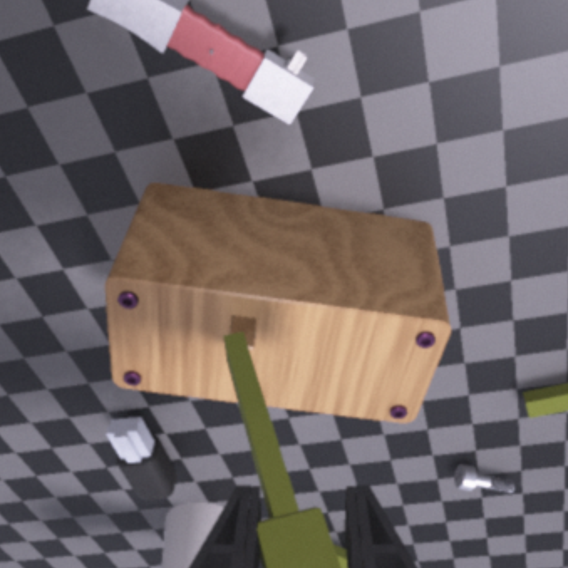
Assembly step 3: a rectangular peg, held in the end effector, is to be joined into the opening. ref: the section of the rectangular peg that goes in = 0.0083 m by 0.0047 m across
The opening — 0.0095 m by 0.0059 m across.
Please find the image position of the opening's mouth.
(242, 332)
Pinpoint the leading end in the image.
(234, 346)
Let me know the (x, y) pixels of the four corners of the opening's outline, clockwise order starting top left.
(231, 316), (256, 319), (252, 348), (228, 345)
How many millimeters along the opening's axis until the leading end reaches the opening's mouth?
5 mm
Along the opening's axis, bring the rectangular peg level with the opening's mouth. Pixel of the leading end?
(237, 332)
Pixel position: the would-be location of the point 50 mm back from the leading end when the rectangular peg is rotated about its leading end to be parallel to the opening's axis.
(199, 546)
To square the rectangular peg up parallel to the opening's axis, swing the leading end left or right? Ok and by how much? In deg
right, 18.5°
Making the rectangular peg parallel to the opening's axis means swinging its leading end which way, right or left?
right
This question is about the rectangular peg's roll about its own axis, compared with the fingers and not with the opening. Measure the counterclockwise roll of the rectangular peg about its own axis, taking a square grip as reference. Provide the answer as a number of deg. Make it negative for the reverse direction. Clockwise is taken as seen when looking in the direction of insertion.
+0.1
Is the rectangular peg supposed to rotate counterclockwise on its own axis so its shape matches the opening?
no
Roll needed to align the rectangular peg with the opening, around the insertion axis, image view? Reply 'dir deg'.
cw 8.3
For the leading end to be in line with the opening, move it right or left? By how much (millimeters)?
right, 1 mm
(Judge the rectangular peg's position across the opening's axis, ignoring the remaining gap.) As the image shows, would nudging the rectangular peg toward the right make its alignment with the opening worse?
No
